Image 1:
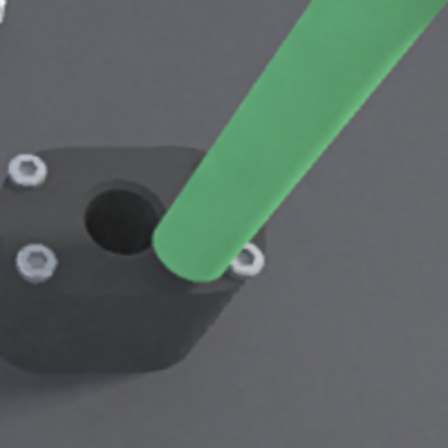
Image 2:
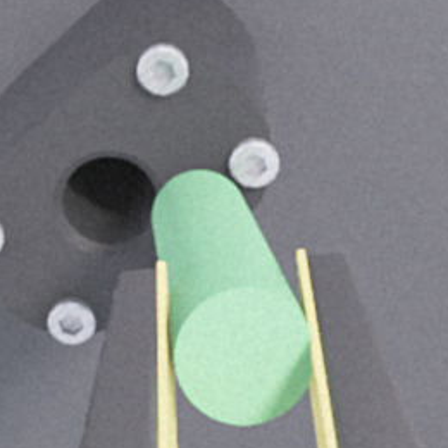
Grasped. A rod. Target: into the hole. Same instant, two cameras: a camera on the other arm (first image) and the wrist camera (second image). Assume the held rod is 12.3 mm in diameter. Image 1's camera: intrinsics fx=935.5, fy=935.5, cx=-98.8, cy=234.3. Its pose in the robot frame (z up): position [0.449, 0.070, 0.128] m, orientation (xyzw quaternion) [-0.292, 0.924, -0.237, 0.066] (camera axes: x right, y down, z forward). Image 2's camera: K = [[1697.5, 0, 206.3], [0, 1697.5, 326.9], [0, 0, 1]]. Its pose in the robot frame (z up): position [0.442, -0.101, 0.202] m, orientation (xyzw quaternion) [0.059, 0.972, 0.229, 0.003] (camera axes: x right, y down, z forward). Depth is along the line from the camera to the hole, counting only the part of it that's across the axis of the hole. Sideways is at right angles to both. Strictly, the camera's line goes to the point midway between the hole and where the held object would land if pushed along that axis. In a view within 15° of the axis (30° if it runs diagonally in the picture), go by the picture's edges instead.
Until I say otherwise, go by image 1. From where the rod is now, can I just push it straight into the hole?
Not yet. Swing the rod's rear end 4° to the left and 13° nearer to the camera, pivoting on its tip. Move the rod 1.17 cm to the left and 0.24 cm further from the camera. Then push it straight in.

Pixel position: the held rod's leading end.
[189, 249]

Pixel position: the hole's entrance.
[123, 218]

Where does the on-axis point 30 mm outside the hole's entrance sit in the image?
[172, 111]

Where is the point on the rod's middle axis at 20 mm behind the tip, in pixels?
[251, 167]

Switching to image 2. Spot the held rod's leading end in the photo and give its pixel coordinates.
[199, 217]

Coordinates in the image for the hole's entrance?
[109, 204]

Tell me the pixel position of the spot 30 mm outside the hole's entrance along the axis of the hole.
[101, 302]

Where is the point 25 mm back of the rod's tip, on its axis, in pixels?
[210, 251]

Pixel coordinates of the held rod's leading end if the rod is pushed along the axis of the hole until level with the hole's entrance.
[198, 205]

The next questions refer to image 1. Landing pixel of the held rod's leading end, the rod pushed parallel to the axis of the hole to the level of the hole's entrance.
[182, 261]
